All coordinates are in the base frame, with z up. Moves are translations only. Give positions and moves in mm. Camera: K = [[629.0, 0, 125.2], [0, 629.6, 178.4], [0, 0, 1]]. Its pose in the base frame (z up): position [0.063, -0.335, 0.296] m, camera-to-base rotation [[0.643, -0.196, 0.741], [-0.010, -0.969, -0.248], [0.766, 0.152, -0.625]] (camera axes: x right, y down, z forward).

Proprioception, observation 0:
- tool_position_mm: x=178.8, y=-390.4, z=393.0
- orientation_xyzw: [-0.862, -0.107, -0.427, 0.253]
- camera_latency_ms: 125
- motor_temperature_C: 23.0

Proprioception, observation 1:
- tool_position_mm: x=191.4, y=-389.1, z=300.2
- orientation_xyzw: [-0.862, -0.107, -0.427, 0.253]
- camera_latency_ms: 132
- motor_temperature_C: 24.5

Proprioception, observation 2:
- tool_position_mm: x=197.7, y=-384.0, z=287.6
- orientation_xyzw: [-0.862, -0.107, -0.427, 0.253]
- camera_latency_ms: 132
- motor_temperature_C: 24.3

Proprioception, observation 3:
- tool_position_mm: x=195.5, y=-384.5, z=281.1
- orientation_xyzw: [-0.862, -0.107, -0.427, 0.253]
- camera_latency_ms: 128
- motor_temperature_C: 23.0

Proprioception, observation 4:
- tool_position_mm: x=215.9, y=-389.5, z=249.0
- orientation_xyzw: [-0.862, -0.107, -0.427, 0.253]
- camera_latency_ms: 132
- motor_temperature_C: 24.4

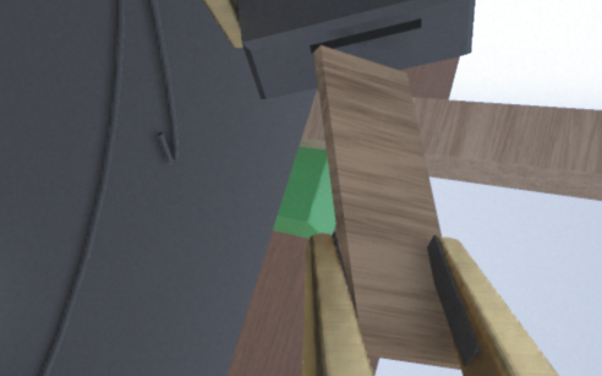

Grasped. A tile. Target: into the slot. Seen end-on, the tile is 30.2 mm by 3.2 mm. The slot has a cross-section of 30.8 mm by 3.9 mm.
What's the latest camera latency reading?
132 ms
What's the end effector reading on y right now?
-389.5 mm
